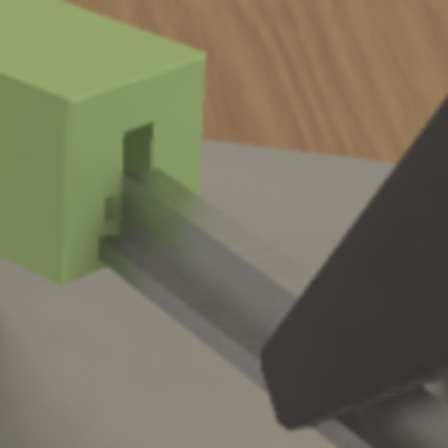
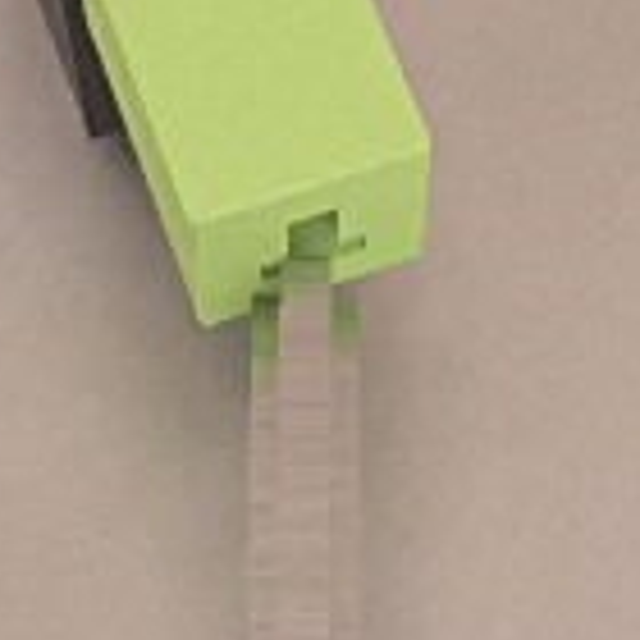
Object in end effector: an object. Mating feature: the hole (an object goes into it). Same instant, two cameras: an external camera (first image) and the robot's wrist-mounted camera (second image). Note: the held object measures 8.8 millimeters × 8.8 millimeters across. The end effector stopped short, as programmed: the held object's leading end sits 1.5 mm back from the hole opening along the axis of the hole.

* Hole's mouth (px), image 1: [136, 168]
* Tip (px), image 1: [137, 211]
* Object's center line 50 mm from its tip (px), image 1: [416, 414]
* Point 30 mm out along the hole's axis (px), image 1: [379, 268]
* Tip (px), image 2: [305, 281]
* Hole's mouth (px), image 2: [313, 241]
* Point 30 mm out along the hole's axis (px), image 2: [446, 574]
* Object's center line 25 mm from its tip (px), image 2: [303, 566]
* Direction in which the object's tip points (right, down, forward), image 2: [0.00, -0.92, 0.39]
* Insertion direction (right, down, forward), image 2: [-0.35, -0.88, 0.31]
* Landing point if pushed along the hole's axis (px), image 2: [299, 265]
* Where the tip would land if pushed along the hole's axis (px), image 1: [126, 206]
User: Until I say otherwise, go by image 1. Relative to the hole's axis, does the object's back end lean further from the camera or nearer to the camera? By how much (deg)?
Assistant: Nearer, 19°
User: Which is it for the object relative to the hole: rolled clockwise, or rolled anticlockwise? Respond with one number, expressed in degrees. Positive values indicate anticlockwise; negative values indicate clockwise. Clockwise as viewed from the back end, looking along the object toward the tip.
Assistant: -1
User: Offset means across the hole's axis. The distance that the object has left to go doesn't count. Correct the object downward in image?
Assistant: No
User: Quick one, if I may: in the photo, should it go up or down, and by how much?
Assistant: Up, 3.8 mm
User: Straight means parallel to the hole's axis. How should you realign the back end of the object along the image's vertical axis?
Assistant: Tilt it up
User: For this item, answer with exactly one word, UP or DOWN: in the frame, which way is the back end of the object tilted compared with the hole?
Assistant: DOWN
